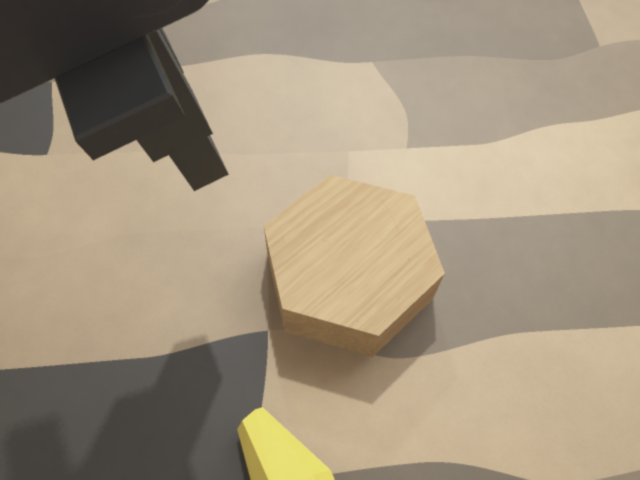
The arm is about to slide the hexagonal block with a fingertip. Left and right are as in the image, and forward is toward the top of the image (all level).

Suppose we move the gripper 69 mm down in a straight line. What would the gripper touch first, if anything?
The table
